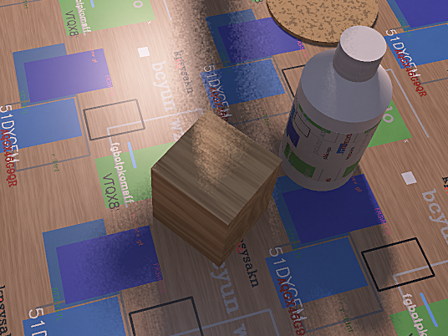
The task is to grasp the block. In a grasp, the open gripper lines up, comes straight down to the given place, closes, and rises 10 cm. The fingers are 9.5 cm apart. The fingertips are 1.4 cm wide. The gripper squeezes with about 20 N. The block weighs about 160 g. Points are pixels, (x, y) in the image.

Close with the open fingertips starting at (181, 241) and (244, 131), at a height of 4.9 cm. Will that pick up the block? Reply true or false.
true
